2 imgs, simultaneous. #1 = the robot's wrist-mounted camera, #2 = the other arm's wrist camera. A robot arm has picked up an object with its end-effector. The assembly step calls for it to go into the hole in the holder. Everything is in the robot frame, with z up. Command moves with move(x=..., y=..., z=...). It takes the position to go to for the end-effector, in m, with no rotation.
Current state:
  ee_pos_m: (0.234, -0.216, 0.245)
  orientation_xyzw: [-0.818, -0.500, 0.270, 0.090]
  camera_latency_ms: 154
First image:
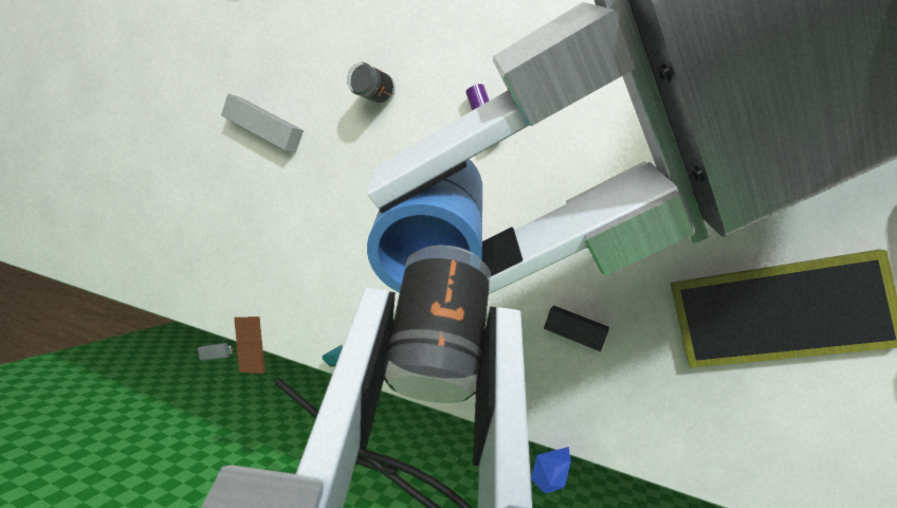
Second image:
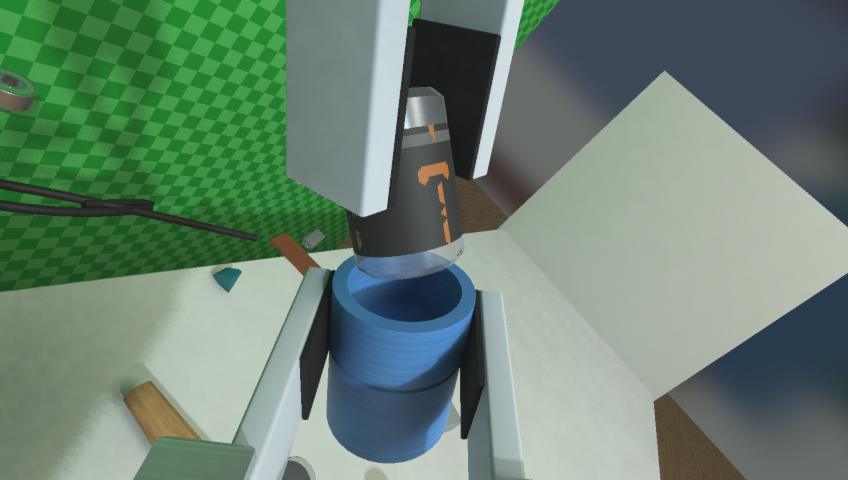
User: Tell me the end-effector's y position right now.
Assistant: -0.216 m
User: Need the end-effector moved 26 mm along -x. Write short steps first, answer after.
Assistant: Now at (0.234, -0.216, 0.245)
Move by (-0.026, 0.000, 0.000)
x: 0.234 - 0.026 = 0.208
y: -0.216 + 0.000 = -0.216
z: 0.245 + 0.000 = 0.245
=> move(x=0.208, y=-0.216, z=0.245)
